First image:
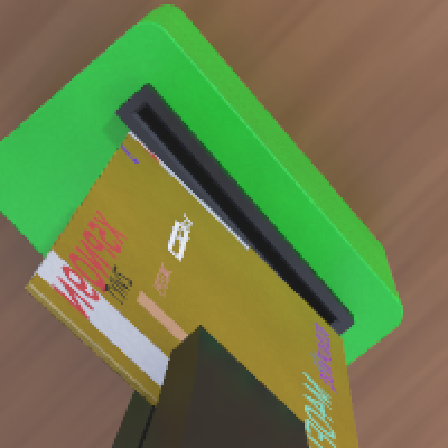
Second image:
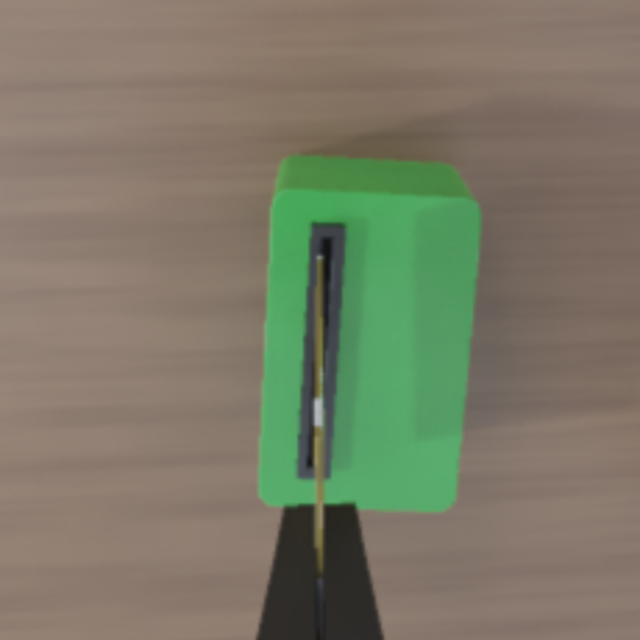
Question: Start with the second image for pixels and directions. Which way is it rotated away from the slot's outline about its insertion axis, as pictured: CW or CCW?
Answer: CCW

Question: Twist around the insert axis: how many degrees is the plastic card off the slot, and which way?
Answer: 4°, counterclockwise

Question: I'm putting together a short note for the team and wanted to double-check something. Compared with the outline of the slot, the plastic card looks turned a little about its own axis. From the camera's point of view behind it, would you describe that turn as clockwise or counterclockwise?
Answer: Counterclockwise
